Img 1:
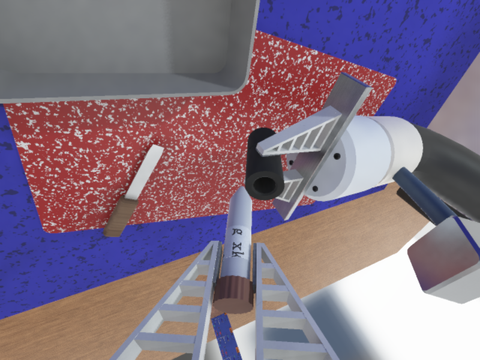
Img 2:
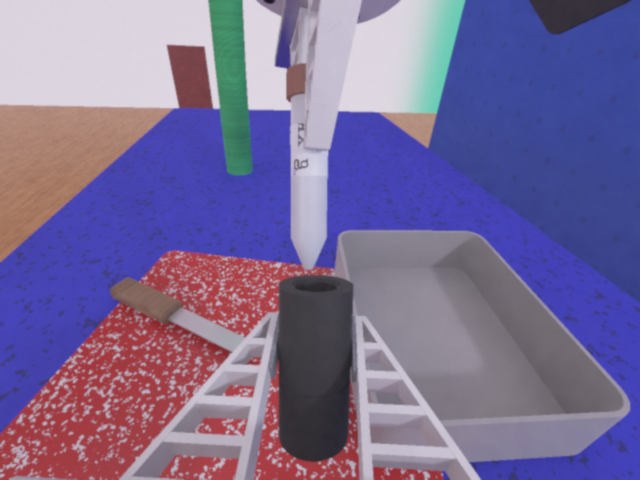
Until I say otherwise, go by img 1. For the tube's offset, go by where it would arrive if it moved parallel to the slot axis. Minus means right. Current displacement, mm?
14 mm

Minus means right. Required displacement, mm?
-14 mm
